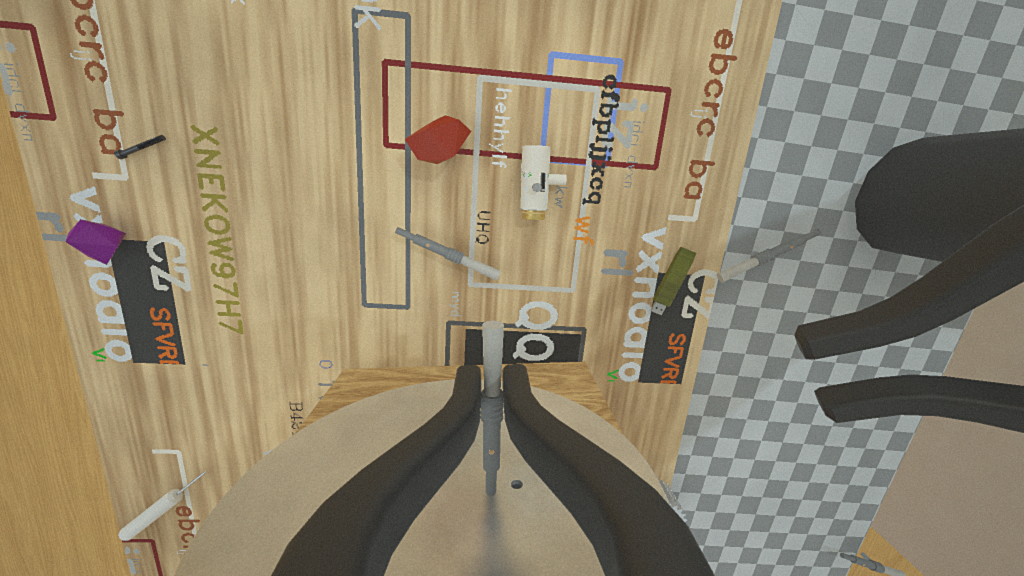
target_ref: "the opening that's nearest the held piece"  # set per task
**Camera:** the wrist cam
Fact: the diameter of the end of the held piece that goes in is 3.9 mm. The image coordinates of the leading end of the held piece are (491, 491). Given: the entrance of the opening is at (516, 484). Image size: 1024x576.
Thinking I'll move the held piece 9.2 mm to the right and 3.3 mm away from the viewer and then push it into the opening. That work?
Yes. It's already straight, so go ahead.
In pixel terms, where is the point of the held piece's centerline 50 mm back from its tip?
(492, 365)
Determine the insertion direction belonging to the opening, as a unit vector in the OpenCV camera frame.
[0.00, 0.96, 0.28]
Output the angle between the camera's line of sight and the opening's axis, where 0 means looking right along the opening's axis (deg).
46.6°
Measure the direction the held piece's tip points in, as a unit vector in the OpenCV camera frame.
[-0.03, 0.95, 0.30]
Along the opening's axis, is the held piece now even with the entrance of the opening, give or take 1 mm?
Yes
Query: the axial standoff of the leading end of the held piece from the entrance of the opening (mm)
0.2 mm
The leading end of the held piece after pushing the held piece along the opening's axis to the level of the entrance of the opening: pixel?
(491, 492)
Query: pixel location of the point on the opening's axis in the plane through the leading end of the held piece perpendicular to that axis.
(516, 483)
